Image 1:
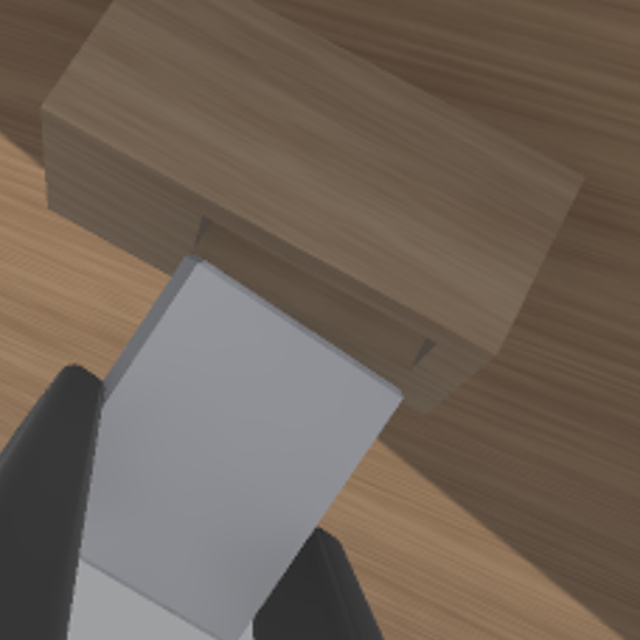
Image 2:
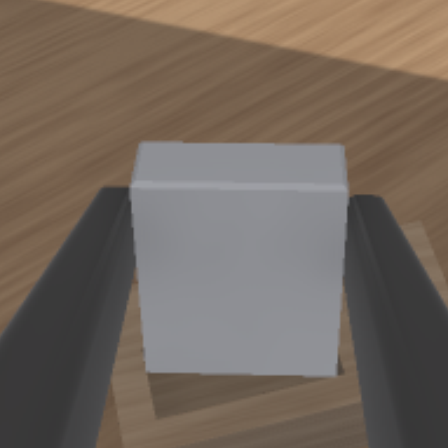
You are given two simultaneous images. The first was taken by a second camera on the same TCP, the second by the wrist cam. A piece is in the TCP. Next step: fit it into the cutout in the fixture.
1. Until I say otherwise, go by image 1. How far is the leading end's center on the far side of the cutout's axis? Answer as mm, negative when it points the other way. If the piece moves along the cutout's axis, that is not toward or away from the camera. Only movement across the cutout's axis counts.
0
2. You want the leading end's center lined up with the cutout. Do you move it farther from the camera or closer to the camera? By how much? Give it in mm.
0 mm
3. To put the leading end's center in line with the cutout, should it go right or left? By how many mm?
0 mm
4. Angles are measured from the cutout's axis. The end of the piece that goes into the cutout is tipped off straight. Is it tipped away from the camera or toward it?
toward
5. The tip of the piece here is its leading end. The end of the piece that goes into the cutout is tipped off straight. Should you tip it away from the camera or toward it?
away
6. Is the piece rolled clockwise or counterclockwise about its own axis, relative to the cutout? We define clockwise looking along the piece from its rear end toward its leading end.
clockwise
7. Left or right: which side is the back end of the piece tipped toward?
Left
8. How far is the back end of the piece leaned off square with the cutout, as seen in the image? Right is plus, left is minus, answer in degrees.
-4.4°
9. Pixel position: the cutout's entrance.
(308, 295)
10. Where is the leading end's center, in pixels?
(295, 321)
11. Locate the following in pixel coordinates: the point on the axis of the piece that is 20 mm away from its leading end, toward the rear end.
(210, 448)
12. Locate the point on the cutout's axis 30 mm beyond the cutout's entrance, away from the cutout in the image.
(197, 492)
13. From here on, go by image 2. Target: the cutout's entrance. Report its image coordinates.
(242, 361)
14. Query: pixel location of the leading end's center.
(241, 351)
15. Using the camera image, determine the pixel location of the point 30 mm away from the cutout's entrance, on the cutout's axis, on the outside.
(243, 284)
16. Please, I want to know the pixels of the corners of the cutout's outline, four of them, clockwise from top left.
(141, 348), (322, 306), (344, 373), (156, 419)
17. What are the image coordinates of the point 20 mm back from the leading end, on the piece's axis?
(240, 264)
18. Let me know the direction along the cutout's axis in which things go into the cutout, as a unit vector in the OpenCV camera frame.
[0.01, 0.59, 0.81]
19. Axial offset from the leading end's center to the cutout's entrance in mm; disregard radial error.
4 mm
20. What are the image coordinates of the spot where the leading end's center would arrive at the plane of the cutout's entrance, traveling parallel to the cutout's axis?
(241, 360)
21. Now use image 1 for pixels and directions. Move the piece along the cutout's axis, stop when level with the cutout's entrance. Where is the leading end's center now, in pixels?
(309, 296)
